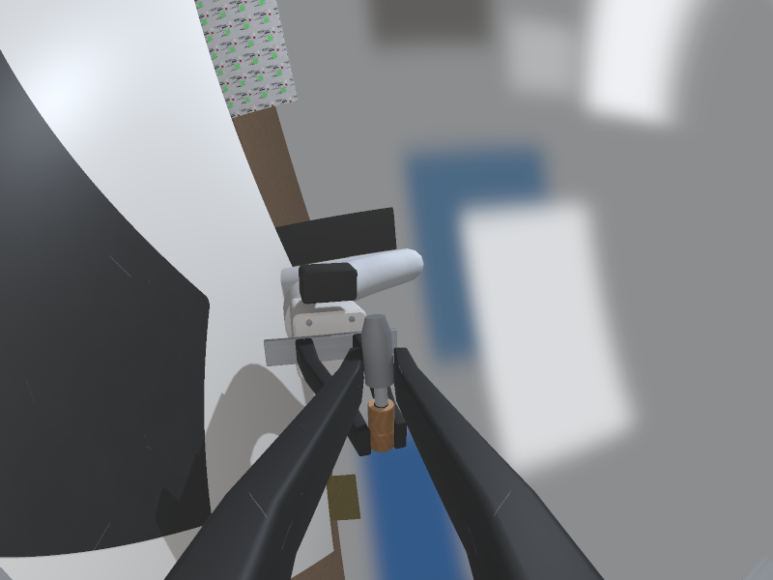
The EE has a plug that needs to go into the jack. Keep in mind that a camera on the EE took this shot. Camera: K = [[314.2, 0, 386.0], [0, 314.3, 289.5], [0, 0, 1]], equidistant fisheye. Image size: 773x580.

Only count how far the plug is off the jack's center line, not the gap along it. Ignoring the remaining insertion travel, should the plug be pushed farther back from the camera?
Yes.
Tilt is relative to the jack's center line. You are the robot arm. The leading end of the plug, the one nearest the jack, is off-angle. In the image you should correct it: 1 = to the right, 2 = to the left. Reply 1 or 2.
2
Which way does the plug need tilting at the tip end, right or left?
Left
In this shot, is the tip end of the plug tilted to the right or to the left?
It's tilted to the right.
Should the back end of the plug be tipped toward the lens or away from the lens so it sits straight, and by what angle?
Toward the lens, 4°
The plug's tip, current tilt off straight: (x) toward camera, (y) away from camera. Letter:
x
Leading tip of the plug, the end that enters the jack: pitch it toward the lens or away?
Away
